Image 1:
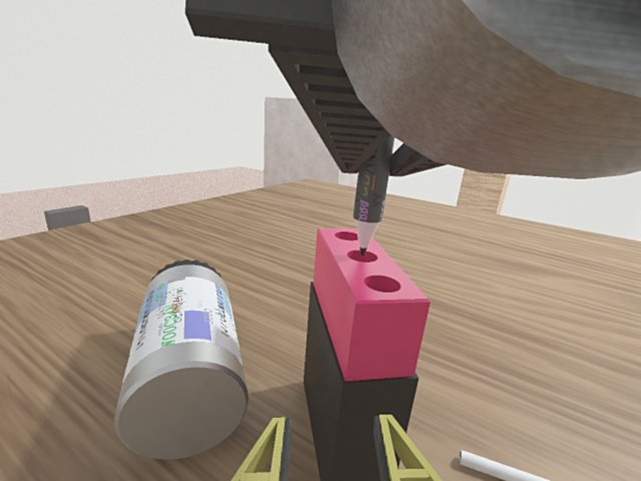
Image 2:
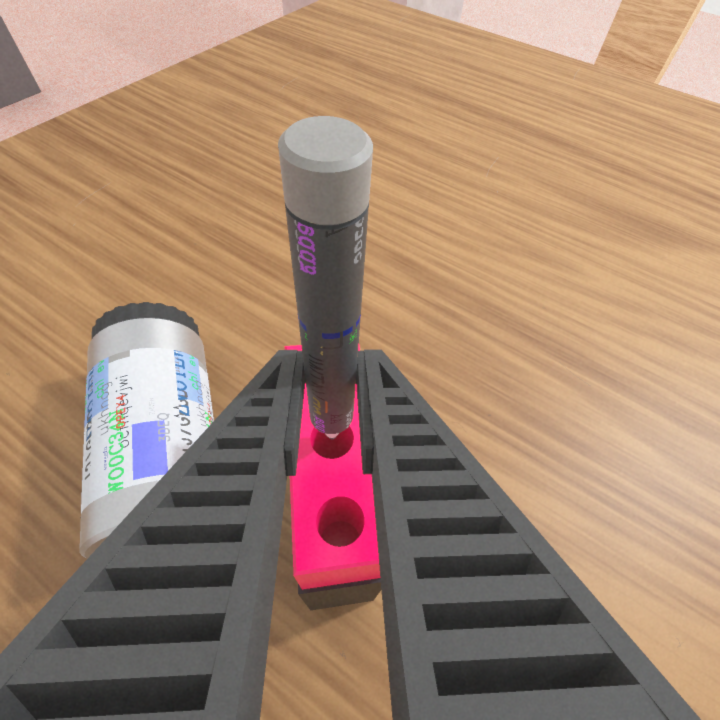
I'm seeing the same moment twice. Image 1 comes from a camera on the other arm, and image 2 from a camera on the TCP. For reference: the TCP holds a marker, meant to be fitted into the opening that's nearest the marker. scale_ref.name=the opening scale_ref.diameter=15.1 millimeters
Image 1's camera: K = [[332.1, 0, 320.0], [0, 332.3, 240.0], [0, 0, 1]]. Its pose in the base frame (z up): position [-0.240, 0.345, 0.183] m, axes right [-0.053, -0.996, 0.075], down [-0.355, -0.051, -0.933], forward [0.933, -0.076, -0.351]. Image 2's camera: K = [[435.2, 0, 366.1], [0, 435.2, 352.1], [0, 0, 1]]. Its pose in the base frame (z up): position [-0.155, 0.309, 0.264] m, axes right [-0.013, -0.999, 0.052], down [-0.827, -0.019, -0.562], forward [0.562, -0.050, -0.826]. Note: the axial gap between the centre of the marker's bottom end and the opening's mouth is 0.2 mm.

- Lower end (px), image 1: (362, 255)
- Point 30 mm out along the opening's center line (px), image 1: (370, 194)
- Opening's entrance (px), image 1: (362, 255)
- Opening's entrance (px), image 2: (332, 437)
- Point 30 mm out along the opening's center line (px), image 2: (330, 396)
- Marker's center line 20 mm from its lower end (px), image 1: (367, 215)
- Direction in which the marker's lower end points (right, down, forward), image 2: [-0.06, 0.56, 0.83]
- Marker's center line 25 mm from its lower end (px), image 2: (331, 404)
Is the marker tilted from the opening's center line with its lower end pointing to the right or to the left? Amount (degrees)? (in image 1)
0.3° left
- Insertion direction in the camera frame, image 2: [-0.05, 0.56, 0.83]
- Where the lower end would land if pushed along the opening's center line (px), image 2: (332, 437)
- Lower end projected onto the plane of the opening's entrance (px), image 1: (362, 255)
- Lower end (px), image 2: (332, 437)
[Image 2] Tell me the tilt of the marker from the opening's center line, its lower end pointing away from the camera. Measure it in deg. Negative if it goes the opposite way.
0.2
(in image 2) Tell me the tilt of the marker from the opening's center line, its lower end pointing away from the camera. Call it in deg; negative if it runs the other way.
0.2
